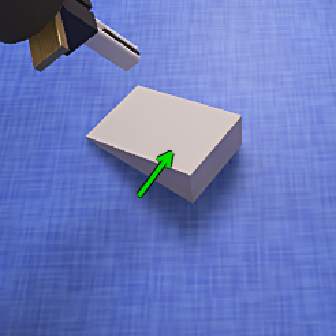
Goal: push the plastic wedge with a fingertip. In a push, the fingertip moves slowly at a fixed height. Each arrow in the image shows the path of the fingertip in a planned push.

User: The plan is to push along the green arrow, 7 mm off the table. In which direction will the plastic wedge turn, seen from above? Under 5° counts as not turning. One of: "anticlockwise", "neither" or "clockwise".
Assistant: neither
